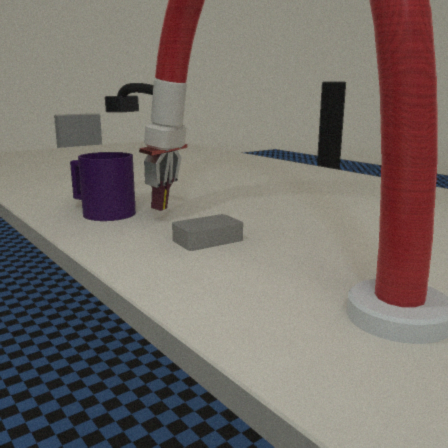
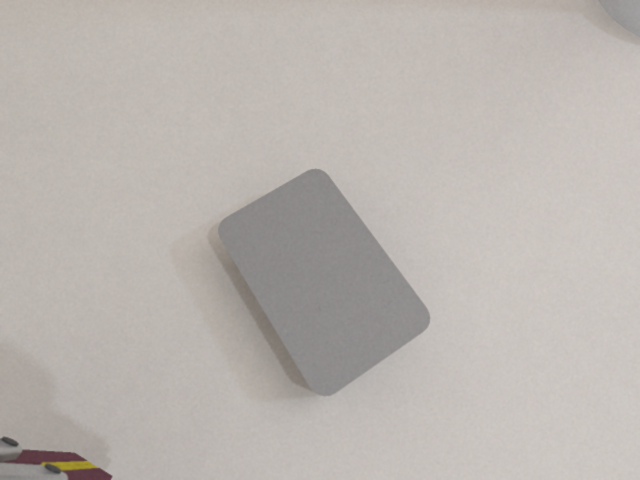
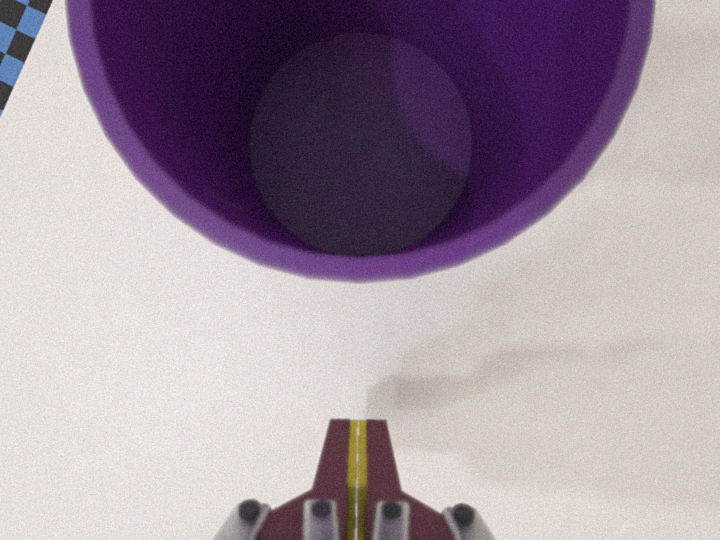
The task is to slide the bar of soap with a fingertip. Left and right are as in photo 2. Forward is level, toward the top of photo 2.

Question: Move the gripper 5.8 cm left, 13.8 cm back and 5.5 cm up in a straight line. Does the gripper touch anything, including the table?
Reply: Yes
